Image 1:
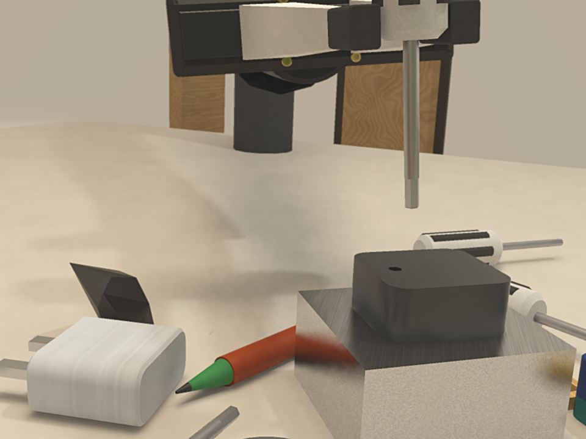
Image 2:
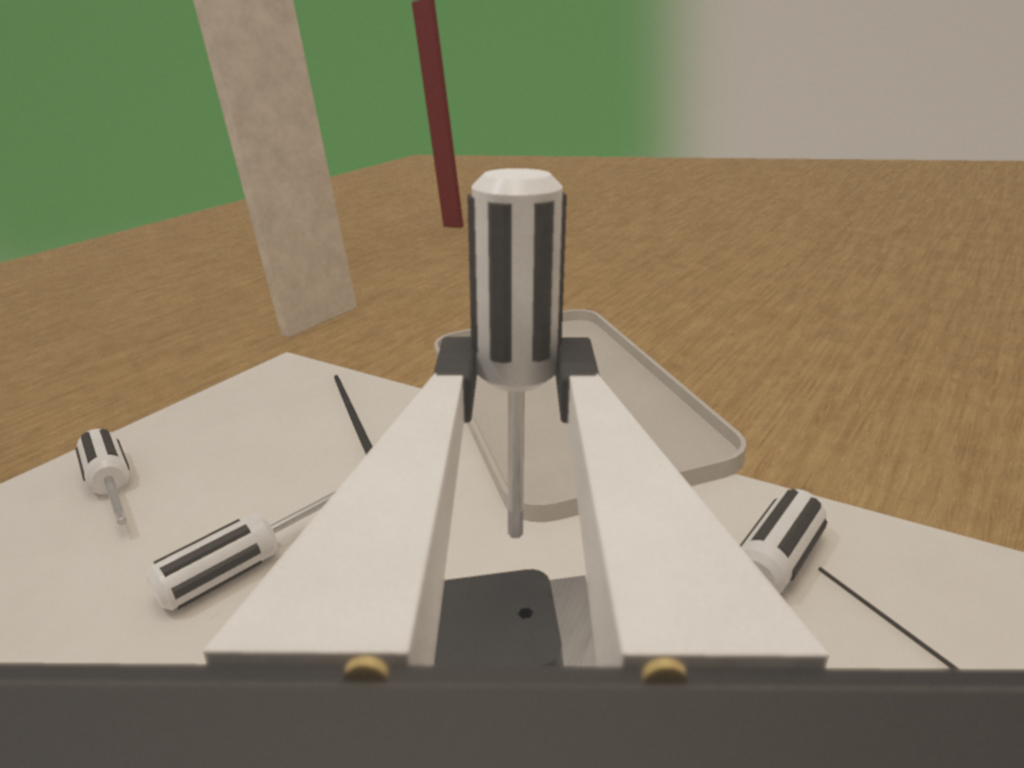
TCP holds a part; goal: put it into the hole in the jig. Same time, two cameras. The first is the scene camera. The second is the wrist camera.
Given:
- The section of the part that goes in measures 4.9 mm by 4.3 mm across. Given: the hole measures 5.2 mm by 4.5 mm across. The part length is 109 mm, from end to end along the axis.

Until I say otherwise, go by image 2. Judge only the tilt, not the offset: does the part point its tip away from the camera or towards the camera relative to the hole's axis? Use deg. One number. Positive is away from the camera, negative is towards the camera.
0
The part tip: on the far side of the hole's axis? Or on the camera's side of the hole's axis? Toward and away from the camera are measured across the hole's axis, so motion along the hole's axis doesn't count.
far side
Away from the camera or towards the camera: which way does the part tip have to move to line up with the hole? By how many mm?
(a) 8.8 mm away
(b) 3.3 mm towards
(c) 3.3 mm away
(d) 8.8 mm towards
d
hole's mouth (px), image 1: (395, 268)
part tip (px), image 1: (412, 207)
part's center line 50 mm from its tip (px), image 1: (410, 52)
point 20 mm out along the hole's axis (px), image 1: (399, 213)
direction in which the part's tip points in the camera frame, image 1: [0.05, 0.96, 0.27]
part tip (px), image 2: (515, 534)
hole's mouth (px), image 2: (525, 613)
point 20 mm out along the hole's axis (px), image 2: (519, 564)
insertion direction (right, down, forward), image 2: [0.10, 0.89, 0.44]
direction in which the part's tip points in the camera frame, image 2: [0.00, 0.90, 0.43]
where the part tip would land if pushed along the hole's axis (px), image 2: (522, 593)
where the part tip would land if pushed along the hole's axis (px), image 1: (406, 276)
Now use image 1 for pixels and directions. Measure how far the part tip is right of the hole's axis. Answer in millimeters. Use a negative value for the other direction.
4.0
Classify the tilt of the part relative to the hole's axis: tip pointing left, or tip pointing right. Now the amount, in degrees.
right, 5°
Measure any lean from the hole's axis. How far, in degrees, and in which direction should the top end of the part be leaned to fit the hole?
5° to the right
